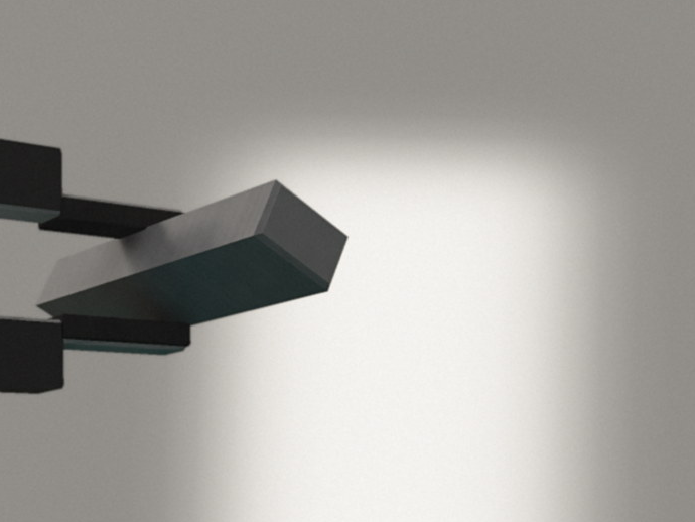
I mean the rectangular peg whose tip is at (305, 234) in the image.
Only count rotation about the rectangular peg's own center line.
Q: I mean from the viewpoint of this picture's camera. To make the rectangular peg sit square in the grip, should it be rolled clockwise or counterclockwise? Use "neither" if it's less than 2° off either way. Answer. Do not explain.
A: counterclockwise
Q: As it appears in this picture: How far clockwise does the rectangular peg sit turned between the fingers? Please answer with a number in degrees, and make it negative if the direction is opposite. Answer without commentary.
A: 27.5
